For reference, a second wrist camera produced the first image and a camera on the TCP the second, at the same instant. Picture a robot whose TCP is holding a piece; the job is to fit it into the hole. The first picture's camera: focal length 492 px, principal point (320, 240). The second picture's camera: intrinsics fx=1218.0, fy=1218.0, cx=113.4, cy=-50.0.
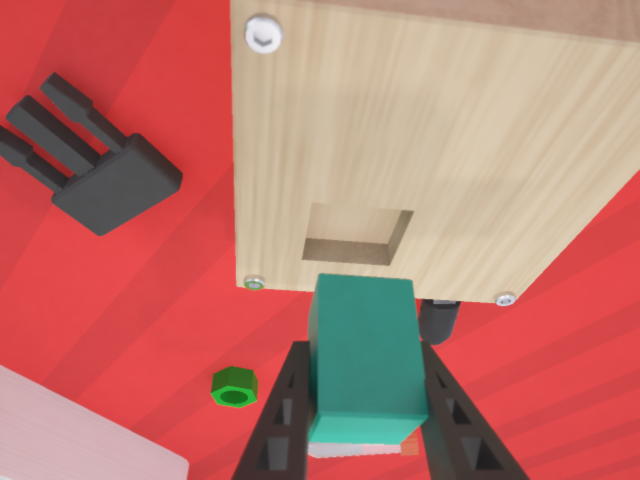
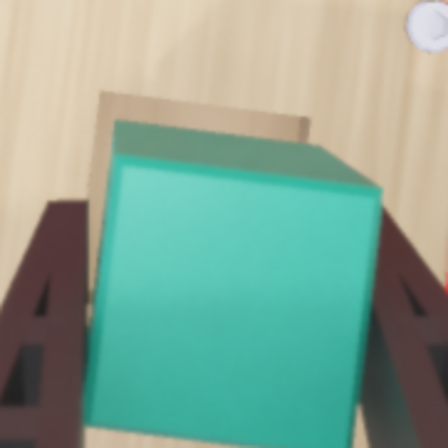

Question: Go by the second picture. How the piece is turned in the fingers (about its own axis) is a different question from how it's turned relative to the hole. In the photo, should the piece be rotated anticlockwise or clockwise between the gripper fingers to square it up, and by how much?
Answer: It should be rotated 7° anticlockwise between the fingers.

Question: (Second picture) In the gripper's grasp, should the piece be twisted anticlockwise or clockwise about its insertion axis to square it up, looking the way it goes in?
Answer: Anticlockwise
